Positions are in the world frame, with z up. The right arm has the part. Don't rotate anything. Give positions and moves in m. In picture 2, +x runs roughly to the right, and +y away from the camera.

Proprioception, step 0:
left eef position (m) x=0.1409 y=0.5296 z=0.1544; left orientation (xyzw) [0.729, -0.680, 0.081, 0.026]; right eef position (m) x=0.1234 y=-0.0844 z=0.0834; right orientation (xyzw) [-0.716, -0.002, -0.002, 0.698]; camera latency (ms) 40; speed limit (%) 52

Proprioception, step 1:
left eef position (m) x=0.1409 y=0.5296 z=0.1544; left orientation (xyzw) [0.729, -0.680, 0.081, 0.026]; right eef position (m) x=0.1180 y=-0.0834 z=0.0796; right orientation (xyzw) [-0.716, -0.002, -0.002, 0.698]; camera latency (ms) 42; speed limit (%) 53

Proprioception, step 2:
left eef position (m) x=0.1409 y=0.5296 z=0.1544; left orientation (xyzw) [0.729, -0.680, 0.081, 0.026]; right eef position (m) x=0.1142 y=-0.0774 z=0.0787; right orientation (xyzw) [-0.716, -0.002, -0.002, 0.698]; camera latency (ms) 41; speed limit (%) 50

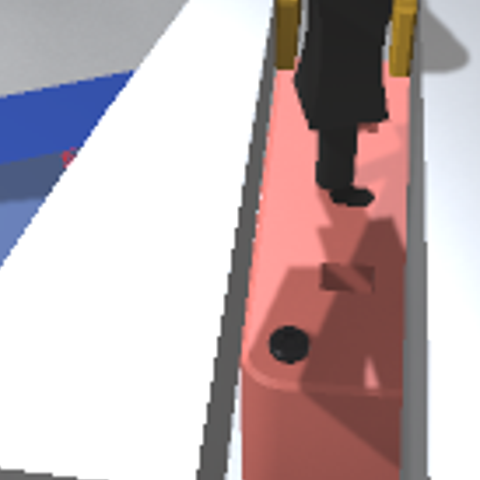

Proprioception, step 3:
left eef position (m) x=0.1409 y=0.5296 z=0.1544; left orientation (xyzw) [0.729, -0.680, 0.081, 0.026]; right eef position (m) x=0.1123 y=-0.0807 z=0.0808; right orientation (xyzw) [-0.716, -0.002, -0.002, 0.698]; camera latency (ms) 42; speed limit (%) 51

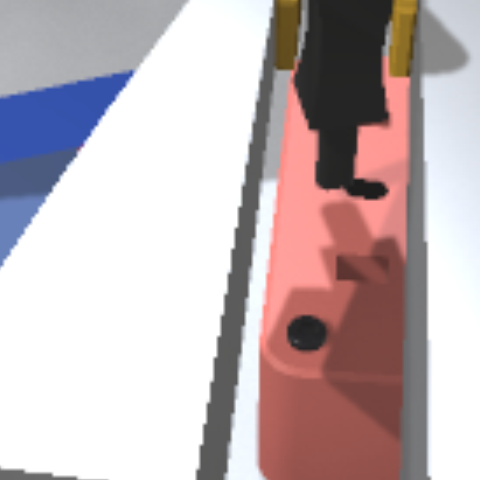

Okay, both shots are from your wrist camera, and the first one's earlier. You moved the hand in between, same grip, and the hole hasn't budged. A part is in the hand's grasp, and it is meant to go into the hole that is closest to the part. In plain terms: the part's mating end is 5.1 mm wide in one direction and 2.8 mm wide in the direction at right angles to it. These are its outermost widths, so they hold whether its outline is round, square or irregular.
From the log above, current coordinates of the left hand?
x=0.1409 y=0.5296 z=0.1544
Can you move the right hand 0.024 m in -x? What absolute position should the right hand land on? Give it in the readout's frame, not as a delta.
x=0.0883 y=-0.0807 z=0.0808
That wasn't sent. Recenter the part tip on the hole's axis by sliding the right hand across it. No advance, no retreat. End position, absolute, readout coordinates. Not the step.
x=0.1165 y=-0.0789 z=0.0808
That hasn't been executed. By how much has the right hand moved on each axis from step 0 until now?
x=-0.0111 y=0.0037 z=-0.0026
